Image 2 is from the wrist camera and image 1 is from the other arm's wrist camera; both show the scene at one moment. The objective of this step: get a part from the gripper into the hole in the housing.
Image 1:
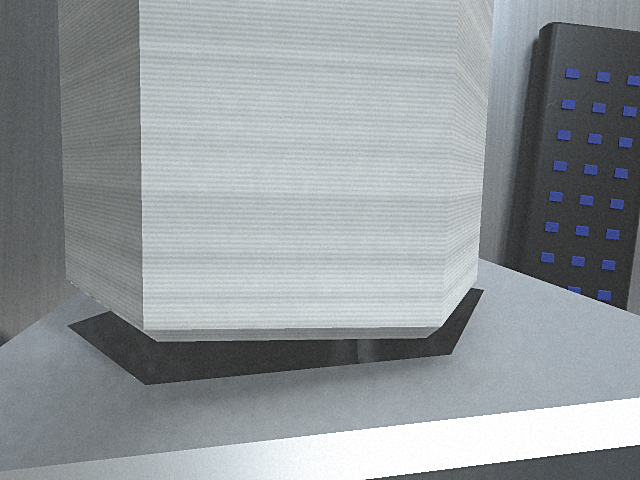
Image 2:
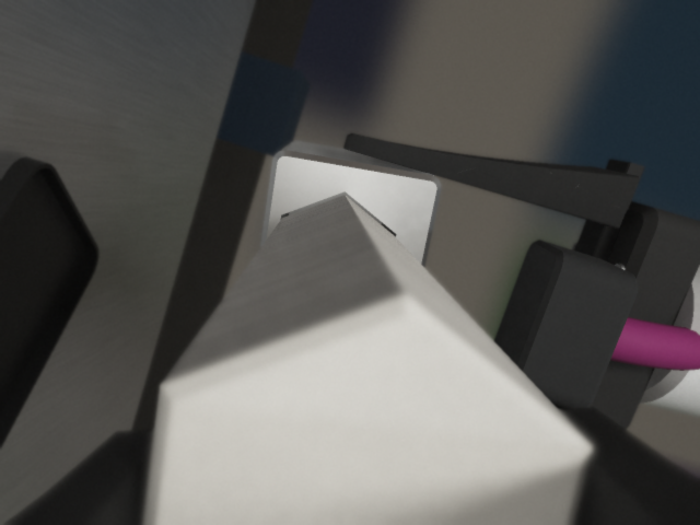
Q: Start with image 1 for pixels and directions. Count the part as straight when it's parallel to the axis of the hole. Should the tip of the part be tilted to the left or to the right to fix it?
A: The tip should be tilted to the right.
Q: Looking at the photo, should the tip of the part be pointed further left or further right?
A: It should be pointed further right.
